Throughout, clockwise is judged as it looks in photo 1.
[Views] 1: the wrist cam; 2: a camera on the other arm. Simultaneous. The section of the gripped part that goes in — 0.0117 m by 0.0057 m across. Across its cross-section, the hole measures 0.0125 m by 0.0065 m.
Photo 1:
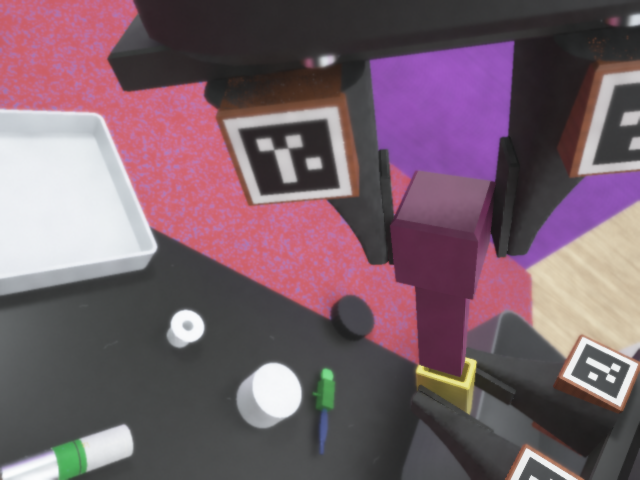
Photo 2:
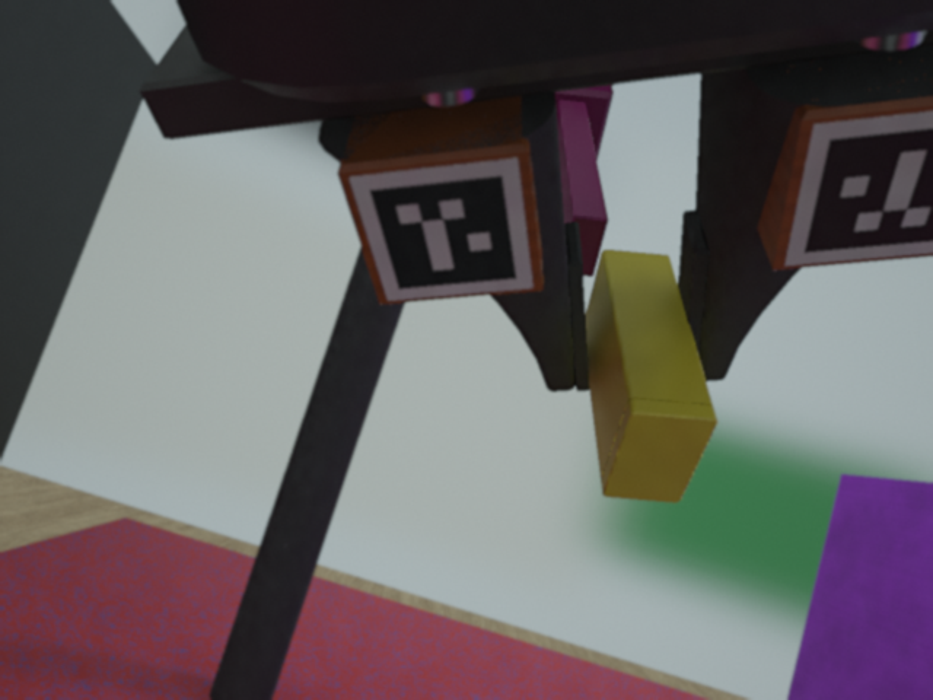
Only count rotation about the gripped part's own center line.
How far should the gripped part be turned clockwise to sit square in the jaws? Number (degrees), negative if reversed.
-21

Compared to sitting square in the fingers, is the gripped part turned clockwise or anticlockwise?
Clockwise
